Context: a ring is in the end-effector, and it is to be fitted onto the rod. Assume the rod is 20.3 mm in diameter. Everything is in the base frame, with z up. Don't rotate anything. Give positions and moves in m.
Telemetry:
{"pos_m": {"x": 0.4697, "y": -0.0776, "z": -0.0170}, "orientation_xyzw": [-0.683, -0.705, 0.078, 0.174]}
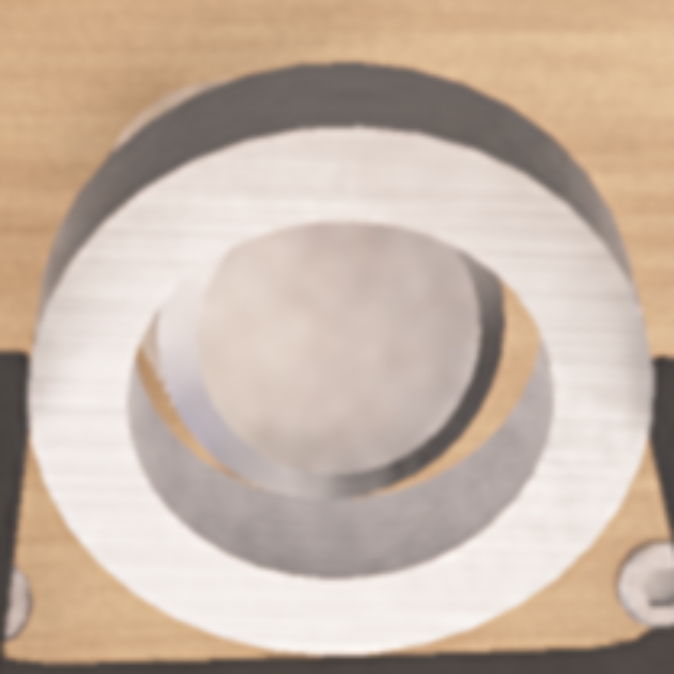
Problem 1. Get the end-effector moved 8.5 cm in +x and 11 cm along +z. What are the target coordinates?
{"x": 0.5547, "y": -0.0776, "z": 0.0930}
